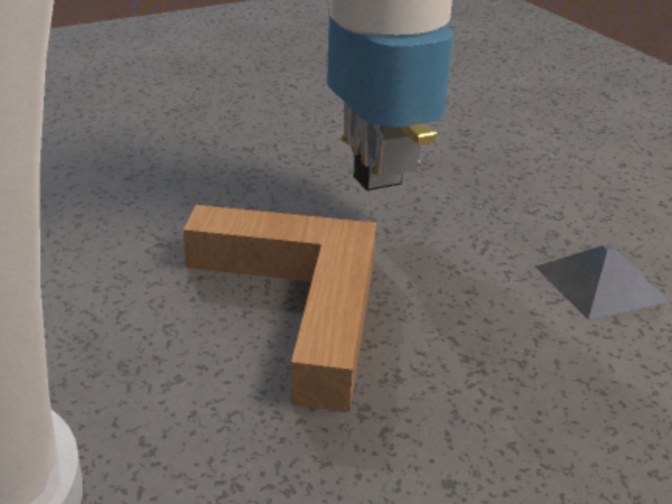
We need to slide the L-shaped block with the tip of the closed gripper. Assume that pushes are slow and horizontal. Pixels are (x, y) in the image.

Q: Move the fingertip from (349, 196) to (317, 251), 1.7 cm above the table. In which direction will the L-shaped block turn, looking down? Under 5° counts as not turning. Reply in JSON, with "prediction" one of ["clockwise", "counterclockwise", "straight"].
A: {"prediction": "straight"}
